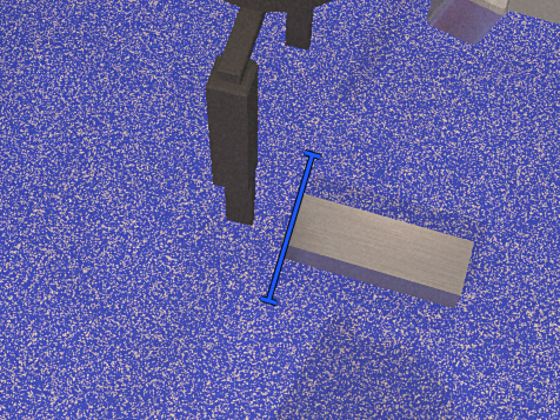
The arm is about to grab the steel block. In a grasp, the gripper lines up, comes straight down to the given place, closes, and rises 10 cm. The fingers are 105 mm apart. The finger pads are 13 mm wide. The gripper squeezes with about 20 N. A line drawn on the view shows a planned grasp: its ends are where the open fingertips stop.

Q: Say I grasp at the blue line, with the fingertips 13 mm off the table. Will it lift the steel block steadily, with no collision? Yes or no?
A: No
